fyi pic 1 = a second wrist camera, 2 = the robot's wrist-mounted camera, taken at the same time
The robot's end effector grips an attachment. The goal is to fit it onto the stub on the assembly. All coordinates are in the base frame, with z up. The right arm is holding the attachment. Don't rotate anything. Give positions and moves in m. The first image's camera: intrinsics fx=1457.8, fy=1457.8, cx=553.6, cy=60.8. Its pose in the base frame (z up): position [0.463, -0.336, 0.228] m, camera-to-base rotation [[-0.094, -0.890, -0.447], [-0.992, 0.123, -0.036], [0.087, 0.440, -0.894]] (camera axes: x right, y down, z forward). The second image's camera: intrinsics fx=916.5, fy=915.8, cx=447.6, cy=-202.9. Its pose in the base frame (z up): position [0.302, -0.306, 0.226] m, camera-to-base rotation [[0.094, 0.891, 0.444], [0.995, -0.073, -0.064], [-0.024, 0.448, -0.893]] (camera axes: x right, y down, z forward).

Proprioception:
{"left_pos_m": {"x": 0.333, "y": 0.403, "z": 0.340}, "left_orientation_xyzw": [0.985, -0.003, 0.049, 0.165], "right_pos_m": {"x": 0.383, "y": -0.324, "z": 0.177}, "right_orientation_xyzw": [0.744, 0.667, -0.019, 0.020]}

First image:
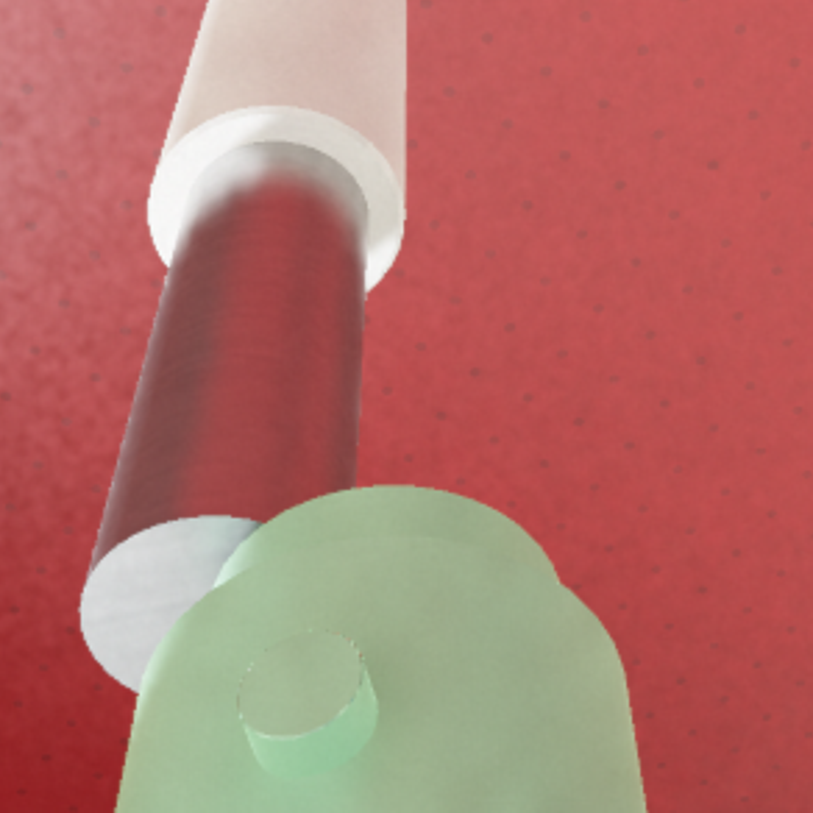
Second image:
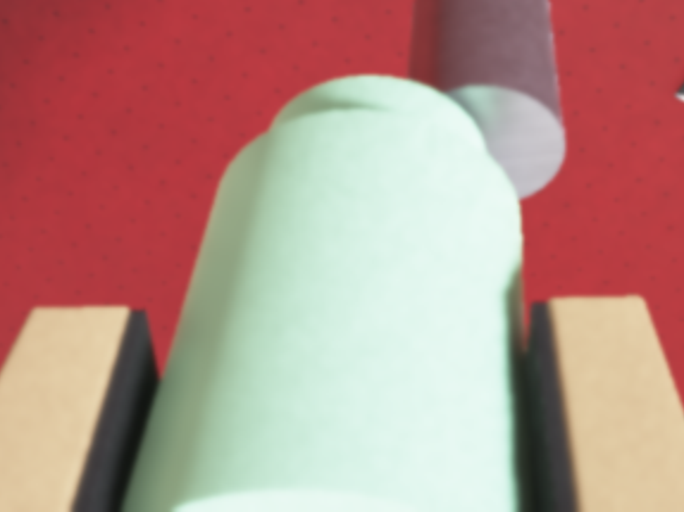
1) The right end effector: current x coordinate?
0.383
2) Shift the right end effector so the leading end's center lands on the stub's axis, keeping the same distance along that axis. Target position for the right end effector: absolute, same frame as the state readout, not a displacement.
{"x": 0.384, "y": -0.312, "z": 0.177}
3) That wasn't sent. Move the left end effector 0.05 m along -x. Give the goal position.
{"x": 0.283, "y": 0.403, "z": 0.340}
